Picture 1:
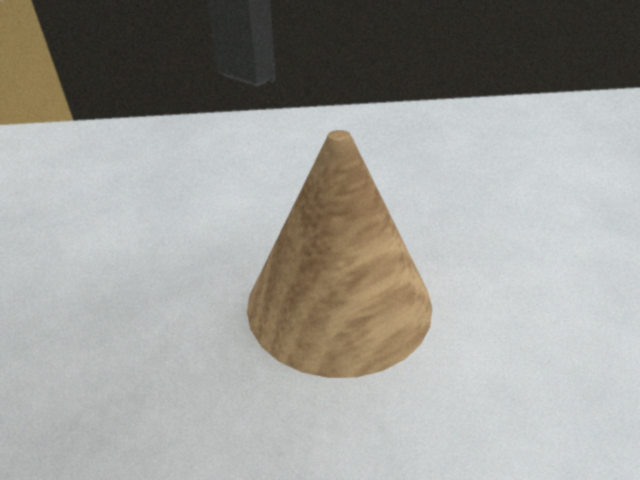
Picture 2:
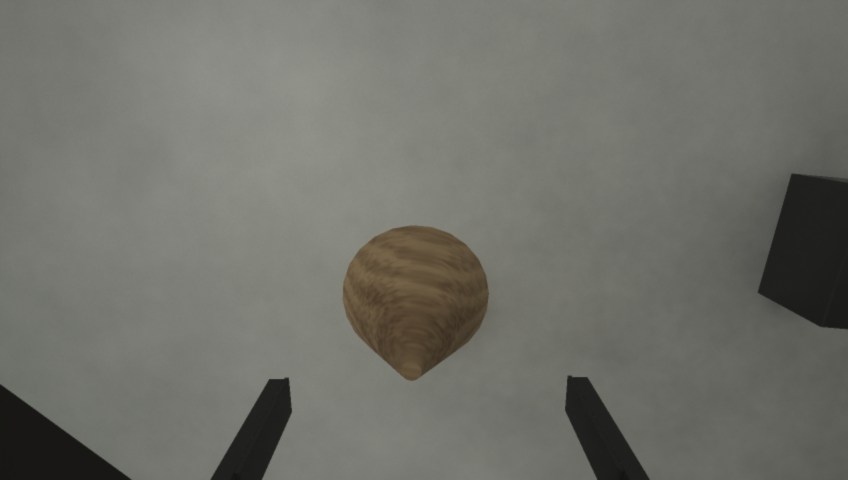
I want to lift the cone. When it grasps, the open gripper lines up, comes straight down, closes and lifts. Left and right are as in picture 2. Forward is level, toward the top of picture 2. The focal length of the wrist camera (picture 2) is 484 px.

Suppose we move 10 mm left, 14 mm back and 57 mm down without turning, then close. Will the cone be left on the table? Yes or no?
No

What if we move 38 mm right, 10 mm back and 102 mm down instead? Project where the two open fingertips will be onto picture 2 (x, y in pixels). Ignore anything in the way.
[421, 298] and [582, 296]

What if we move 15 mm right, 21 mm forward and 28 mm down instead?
[353, 293] and [593, 291]
